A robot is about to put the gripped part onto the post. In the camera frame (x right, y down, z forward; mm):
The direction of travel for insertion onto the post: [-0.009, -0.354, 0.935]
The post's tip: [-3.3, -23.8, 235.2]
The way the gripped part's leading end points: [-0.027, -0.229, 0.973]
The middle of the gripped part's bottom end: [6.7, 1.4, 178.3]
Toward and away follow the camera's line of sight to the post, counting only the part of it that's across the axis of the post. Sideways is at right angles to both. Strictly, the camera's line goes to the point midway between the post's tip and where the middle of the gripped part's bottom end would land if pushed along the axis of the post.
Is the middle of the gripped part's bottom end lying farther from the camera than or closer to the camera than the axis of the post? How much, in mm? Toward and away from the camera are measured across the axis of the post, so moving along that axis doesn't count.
farther, 4.0 mm
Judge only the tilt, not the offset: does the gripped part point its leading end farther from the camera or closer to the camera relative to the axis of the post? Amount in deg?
farther, 7°
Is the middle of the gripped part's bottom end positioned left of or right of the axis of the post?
right
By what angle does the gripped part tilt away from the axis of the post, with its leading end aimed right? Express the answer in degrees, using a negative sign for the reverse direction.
-1
